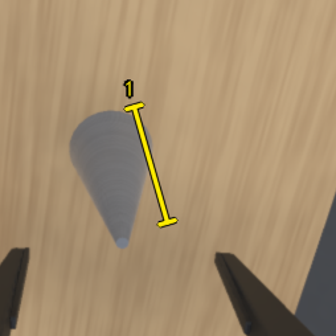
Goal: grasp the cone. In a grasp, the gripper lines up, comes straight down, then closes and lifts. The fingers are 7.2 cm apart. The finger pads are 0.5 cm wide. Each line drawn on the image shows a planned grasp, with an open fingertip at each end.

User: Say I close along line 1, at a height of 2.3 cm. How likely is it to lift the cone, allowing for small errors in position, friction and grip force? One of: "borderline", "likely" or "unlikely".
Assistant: unlikely
